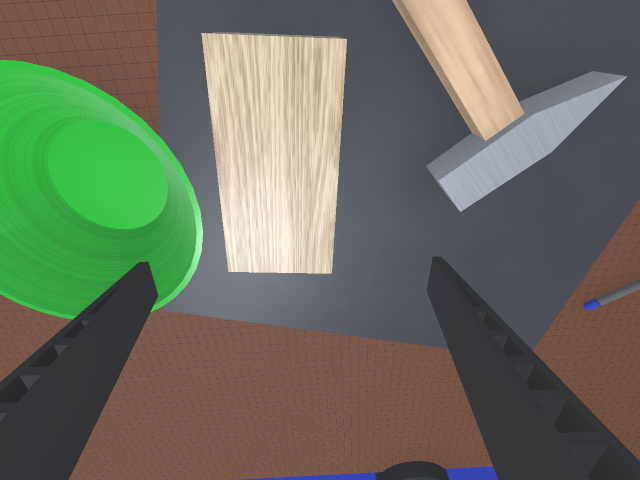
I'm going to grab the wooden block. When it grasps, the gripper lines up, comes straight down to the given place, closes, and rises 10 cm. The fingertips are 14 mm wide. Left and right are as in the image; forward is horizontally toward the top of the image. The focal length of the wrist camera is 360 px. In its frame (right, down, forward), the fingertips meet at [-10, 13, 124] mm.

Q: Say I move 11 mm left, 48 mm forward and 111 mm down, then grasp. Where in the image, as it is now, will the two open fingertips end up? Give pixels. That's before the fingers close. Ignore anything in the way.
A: [189, 84] and [364, 82]

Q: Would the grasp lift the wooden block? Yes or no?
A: Yes
